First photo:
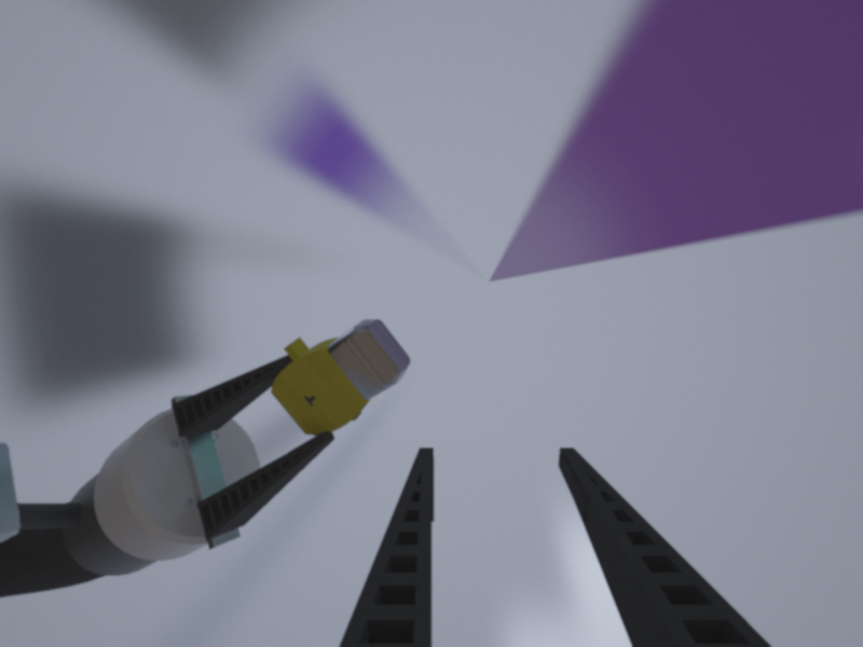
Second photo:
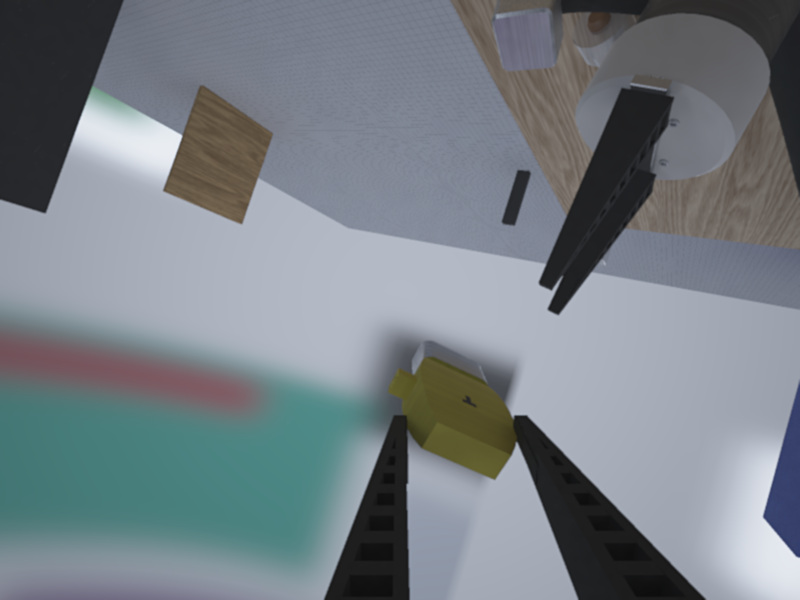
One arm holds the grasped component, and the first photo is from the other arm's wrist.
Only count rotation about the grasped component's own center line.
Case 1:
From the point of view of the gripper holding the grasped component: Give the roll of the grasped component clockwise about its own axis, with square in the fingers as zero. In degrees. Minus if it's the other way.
27

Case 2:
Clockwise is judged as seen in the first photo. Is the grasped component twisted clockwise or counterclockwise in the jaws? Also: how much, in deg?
27 degrees counterclockwise

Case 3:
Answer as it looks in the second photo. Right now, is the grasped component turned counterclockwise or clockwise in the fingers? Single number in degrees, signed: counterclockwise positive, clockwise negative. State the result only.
-27

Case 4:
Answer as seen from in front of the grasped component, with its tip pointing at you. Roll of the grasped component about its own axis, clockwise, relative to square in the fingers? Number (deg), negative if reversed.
-27
